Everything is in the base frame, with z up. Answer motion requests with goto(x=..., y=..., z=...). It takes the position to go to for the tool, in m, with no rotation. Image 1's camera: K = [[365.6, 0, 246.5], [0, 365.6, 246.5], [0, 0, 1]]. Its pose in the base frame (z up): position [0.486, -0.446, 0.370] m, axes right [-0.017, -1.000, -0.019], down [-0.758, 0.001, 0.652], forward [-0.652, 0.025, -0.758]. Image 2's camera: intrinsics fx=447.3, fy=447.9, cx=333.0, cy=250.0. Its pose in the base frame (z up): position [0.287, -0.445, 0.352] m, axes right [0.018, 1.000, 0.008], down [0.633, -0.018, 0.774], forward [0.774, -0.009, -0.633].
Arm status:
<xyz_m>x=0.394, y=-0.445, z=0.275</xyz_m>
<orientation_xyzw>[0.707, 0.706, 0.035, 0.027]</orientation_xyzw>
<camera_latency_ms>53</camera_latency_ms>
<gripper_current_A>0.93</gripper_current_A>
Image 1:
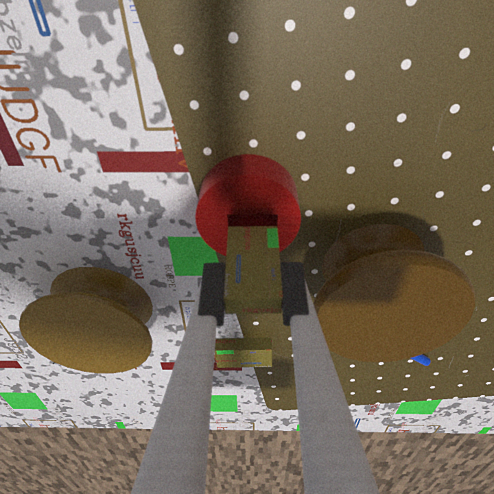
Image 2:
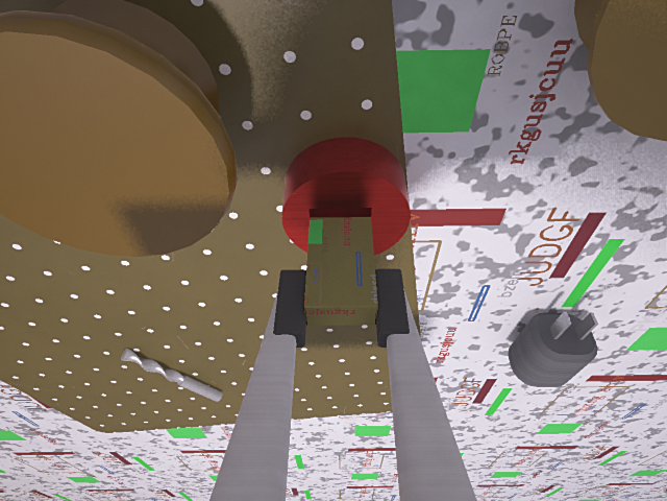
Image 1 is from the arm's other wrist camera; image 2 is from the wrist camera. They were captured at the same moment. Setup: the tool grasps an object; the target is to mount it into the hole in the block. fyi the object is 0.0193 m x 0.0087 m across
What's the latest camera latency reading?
53 ms
